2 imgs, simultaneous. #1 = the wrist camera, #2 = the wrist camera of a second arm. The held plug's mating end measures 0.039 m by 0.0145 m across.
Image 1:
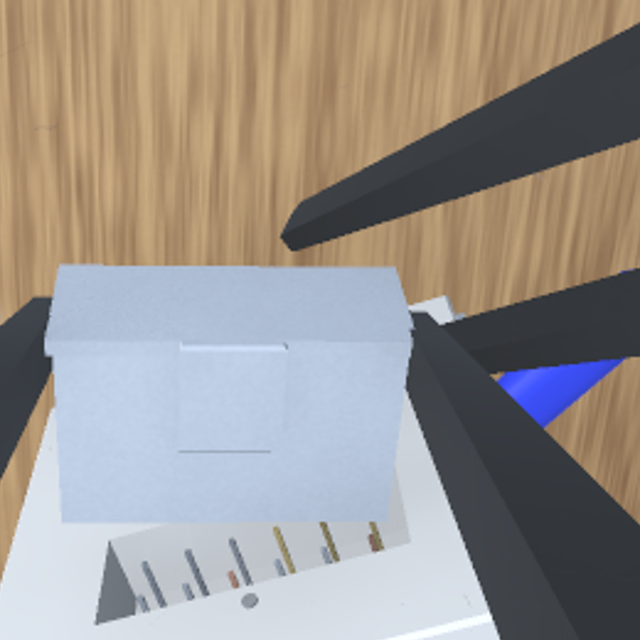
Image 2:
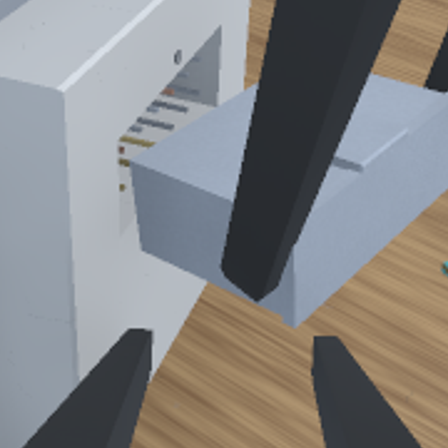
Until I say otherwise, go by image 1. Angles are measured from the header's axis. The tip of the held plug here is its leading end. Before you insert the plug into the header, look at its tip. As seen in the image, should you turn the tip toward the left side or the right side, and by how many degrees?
The right side, 18.1 degrees
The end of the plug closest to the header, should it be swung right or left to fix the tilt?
It should be swung right.
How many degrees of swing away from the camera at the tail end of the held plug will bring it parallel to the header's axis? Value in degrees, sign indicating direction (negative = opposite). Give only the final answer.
11.3
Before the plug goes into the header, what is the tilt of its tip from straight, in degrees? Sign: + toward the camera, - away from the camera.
-11.3°
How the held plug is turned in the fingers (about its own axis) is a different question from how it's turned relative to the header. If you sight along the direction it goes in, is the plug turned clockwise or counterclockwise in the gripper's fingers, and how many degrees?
Counterclockwise, 3.2 degrees
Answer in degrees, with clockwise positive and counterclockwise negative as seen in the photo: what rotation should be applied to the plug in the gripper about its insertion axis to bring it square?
+3.2°
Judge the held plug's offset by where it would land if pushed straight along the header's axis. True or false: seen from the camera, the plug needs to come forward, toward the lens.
True
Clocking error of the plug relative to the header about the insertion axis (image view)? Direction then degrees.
CCW 1.7 deg
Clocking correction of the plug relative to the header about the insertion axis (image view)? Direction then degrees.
CW 1.7 deg
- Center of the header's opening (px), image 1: (249,541)
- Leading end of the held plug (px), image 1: (224,481)
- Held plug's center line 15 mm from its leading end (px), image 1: (227,386)
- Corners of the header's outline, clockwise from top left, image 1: (109,539), (394,462), (411,542), (94,625)
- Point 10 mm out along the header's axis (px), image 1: (224,478)
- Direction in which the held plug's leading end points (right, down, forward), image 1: [-0.04, 0.89, 0.46]
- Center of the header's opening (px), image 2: (175,121)
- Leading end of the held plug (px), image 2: (225,146)
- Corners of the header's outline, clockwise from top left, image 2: (222,23), (217,107), (119,237), (118,140)
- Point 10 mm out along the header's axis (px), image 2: (239,135)
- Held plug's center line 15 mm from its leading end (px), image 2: (308,175)
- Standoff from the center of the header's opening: 7.7 mm
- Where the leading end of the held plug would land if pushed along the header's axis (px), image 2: (176,135)
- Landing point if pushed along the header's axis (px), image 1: (243,528)
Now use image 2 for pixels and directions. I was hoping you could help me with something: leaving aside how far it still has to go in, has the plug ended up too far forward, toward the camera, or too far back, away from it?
back
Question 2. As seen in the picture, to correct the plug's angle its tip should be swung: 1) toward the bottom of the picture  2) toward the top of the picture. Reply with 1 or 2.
1
